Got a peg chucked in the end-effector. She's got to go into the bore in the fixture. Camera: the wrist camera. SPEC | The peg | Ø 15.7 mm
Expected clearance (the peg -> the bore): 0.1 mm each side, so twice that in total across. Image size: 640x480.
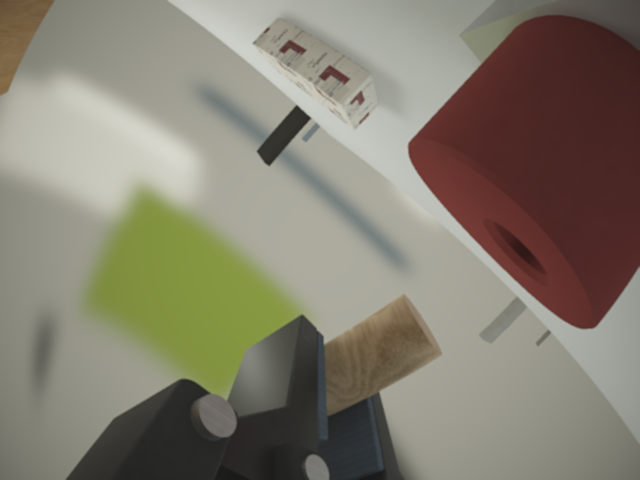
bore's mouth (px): (516, 253)
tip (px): (423, 324)
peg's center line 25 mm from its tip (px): (328, 379)
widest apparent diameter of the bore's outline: 78 px
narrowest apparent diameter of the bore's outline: 16 px
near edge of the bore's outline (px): (523, 247)
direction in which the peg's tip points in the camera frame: [0.78, -0.58, -0.21]
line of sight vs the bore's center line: 78°
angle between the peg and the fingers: 90°
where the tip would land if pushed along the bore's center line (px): (503, 242)

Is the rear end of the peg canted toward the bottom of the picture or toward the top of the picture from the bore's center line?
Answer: up

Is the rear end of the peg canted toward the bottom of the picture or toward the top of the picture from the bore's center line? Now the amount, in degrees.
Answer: up, 9°

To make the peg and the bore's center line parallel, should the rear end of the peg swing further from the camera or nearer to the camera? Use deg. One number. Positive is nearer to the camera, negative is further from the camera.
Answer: -5

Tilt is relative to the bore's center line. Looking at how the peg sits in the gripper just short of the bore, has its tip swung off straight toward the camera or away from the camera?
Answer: Its tip has swung 5° away from the camera.

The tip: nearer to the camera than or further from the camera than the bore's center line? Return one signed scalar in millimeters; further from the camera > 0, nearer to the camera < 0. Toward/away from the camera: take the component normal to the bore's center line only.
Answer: 2.0

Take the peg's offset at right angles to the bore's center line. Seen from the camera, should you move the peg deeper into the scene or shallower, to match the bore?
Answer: Shallower
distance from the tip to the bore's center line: 4.0 mm
